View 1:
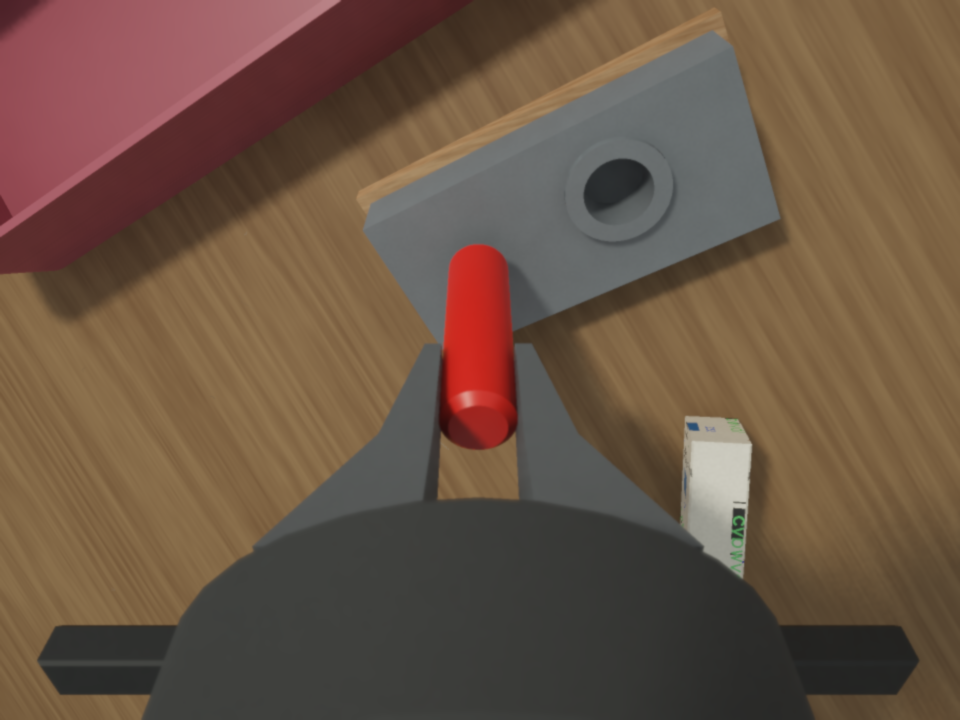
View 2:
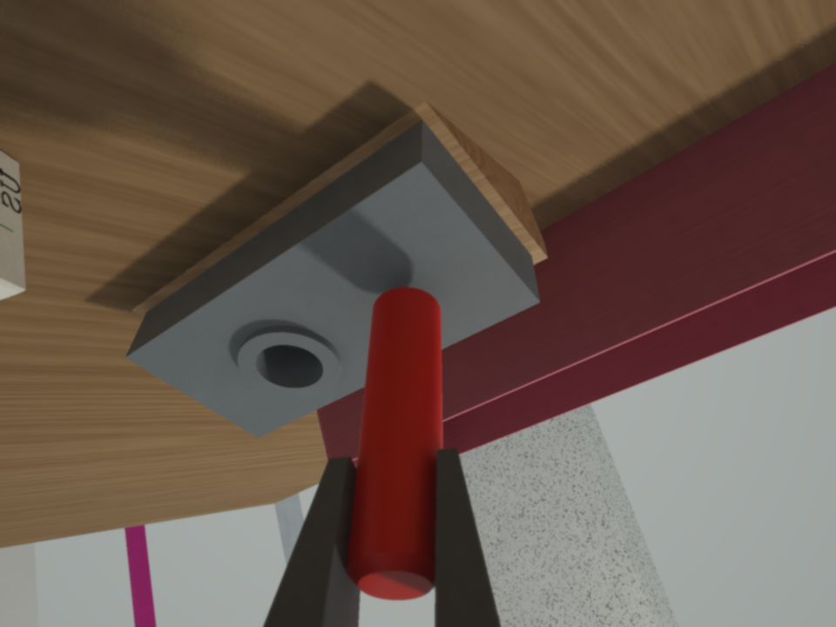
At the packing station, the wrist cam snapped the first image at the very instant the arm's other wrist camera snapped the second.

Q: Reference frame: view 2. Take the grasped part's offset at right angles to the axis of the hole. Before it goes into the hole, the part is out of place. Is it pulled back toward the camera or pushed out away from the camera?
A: Pulled back

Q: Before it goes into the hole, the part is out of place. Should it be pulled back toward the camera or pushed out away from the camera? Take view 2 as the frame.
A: Pushed out

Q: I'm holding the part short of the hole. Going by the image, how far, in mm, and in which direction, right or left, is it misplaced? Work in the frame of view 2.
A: 26 mm, right

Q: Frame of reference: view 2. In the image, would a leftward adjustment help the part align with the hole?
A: Yes

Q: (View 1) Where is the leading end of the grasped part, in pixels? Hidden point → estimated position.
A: (478, 267)

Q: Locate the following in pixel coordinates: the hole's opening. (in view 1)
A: (618, 192)

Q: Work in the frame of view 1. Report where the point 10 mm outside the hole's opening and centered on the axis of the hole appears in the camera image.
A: (625, 209)

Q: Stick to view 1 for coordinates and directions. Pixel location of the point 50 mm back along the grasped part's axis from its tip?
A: (478, 386)

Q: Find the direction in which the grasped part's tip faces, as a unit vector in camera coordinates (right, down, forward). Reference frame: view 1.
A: [0.00, -0.60, 0.80]

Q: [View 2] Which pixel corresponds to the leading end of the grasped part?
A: (407, 306)

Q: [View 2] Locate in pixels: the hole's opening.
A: (289, 367)

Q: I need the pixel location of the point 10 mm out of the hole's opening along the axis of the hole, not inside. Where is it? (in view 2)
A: (282, 398)

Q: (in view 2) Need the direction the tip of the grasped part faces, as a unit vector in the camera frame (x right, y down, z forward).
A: [0.02, -0.70, 0.71]

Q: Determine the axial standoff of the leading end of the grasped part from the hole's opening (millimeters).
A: 3 mm

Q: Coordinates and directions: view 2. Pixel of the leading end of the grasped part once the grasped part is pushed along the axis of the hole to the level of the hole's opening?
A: (407, 298)

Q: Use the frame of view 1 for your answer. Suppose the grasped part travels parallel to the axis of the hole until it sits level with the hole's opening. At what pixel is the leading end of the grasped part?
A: (478, 262)

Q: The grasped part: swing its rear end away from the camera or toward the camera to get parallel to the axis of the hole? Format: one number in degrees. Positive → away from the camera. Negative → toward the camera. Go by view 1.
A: 0
